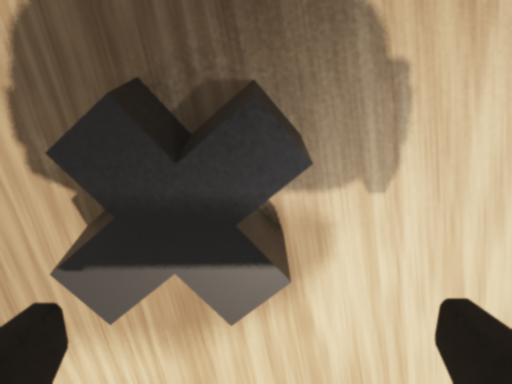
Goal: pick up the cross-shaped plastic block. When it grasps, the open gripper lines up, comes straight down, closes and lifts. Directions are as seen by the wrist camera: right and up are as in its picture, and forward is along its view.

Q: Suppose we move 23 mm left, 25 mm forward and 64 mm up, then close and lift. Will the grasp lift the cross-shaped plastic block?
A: No

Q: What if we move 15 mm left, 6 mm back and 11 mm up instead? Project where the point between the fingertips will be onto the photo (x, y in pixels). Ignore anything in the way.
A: (186, 281)
